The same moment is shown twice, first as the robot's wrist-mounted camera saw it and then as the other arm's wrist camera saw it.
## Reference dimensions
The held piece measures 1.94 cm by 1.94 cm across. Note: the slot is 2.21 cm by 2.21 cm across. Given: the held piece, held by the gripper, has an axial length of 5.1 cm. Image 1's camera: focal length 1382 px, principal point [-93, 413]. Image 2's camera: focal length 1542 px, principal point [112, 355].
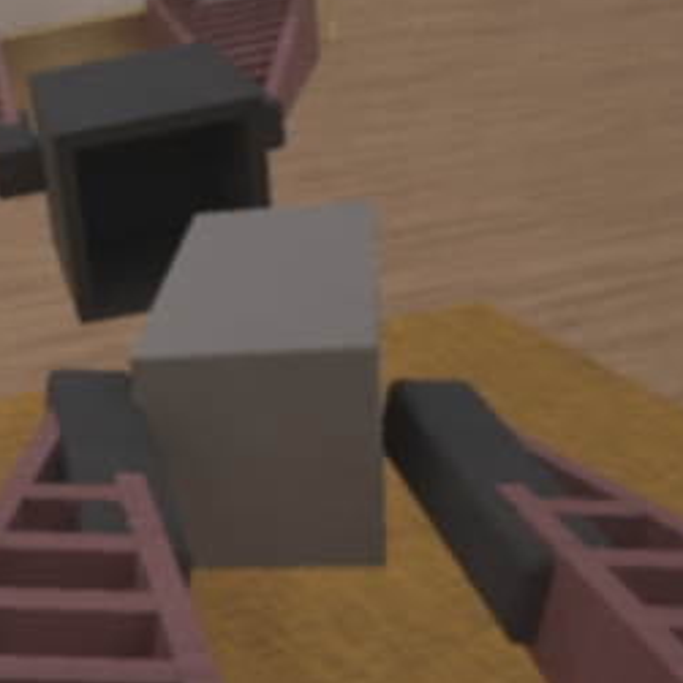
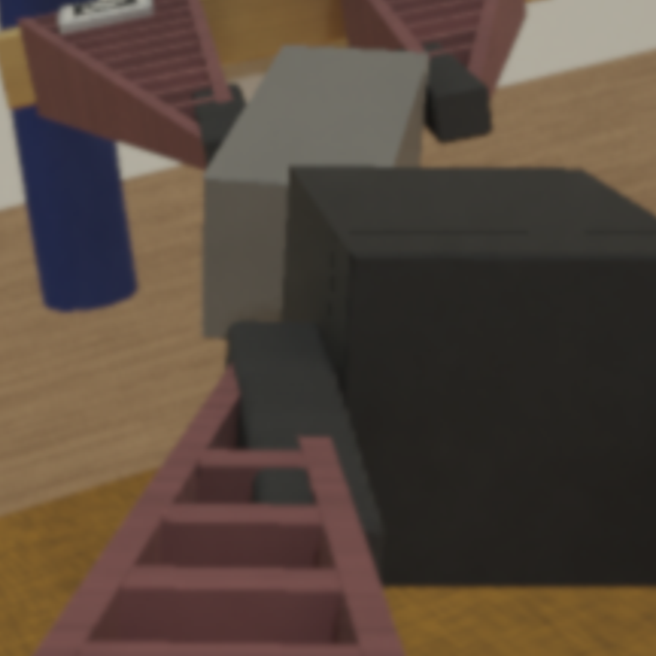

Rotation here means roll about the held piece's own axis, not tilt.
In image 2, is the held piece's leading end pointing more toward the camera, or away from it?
Toward
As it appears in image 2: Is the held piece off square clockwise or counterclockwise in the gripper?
Clockwise
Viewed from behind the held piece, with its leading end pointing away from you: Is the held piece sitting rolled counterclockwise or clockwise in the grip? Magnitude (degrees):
11° counterclockwise
